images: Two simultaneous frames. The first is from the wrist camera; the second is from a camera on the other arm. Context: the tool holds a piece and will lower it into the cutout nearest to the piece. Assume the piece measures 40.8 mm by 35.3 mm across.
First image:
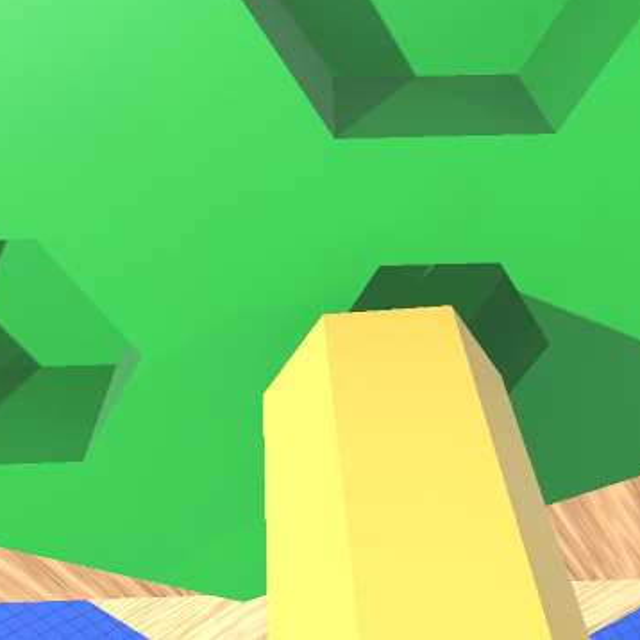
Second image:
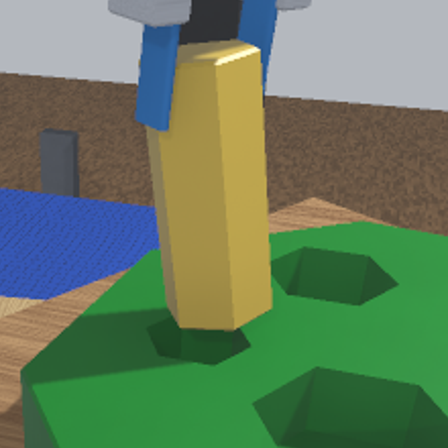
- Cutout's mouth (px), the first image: (436, 347)
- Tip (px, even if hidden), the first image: (383, 379)
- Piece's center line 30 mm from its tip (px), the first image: (413, 547)
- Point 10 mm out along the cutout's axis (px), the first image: (443, 385)
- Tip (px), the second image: (218, 309)
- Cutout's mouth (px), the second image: (197, 336)
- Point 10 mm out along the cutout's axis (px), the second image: (199, 313)
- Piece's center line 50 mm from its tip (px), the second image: (207, 180)
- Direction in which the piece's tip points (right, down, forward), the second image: [0.15, 0.85, 0.51]
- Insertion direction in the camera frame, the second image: [0.00, 0.83, 0.56]
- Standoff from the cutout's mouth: 8.3 mm
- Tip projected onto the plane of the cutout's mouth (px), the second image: (216, 328)
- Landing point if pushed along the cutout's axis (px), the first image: (379, 348)
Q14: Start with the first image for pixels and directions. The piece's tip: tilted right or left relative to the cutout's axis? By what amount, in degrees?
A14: Left, 3.2°
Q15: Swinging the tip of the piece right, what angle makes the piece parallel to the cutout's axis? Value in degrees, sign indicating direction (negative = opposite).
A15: 3.2
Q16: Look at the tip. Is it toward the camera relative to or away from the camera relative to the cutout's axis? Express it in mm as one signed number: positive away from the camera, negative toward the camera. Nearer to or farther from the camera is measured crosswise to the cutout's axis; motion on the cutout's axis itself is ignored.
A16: -1.5
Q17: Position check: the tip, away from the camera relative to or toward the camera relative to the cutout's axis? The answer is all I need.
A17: Toward
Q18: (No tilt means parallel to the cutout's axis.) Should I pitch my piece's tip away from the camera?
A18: Yes.
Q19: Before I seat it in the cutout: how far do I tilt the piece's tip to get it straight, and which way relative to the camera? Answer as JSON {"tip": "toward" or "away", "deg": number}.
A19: {"tip": "away", "deg": 8.7}
